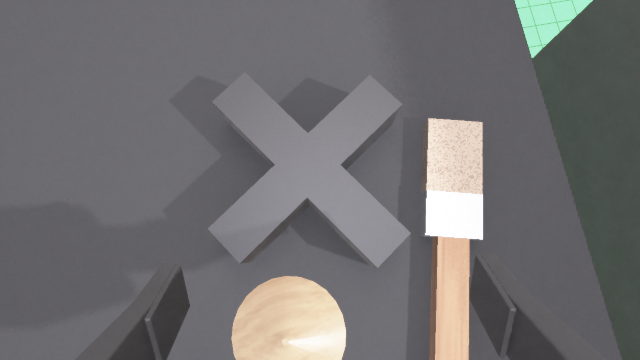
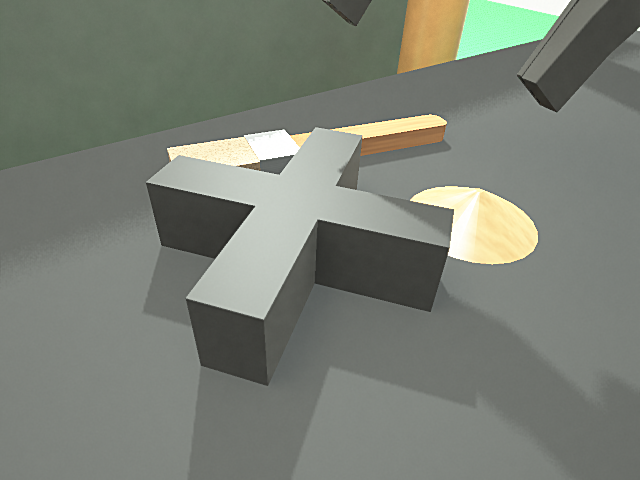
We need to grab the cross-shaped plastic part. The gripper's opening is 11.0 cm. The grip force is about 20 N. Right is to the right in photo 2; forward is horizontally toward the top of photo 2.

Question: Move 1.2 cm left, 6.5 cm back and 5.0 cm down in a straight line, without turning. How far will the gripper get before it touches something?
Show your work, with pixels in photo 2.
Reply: Path of the gripper's tip: [416, 45] to [388, 243]
Height above the table: 8.3 cm to 3.4 cm
After 7.4 cm, a finger hits the cross-shaped plastic part at [324, 154].
Answer: About 7.4 cm
